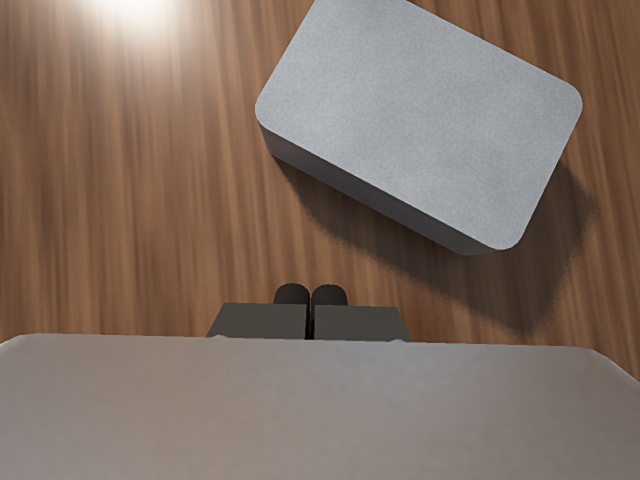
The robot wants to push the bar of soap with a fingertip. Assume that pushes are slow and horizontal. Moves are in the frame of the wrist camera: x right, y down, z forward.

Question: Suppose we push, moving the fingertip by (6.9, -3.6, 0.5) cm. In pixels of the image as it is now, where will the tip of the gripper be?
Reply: (518, 187)

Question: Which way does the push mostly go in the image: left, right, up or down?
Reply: right

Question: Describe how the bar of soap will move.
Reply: It slides, and turns counterclockwise by about 30° (seen from above).

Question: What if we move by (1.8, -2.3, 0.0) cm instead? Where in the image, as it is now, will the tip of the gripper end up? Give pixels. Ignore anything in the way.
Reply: (365, 226)
